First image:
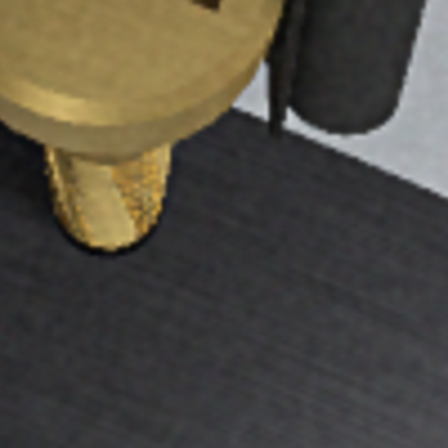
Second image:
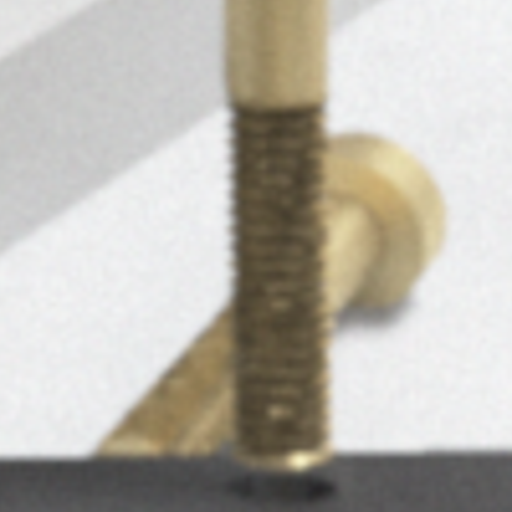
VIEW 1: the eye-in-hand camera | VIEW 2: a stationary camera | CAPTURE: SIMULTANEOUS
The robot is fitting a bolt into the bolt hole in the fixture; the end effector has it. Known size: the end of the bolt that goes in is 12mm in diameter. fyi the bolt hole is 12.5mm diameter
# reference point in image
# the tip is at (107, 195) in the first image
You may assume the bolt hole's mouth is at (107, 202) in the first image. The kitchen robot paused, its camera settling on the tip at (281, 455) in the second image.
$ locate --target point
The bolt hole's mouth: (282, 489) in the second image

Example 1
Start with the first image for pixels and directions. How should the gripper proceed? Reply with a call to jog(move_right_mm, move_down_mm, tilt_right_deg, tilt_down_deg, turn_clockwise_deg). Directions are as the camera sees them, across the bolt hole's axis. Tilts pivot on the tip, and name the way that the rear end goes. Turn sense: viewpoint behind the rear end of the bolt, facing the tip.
jog(0.0, 0.0, 0, 0, 0)
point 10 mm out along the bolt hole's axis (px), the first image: (107, 183)
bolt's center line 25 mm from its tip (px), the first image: (107, 141)
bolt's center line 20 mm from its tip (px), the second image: (279, 274)
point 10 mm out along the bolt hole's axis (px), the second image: (281, 398)
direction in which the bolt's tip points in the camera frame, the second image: [0.01, 1.00, 0.03]
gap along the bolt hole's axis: 3.8 mm
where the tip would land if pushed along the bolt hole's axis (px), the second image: (282, 489)
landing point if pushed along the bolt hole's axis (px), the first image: (107, 202)
